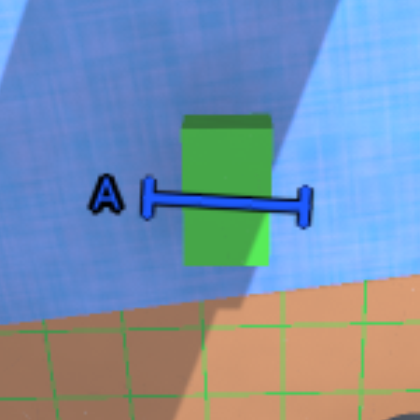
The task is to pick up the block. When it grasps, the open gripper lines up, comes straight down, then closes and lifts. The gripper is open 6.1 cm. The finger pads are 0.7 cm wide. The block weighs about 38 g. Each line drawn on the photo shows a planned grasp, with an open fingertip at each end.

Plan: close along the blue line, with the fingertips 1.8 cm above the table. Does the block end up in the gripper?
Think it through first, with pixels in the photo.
Open fingertips: (148, 197) and (304, 206)
Way in: clear.
The fingers overlap it by 0.4 cm from their tips.
Width at the pads: 3.3 cm
Once gripped, the pads press on it head-on.
Weight: about 38 g
Center of mass: (226, 190), 0.3 cm horizontally from the middle of where it's gripped
The pads can hold that.
Answer: Yes
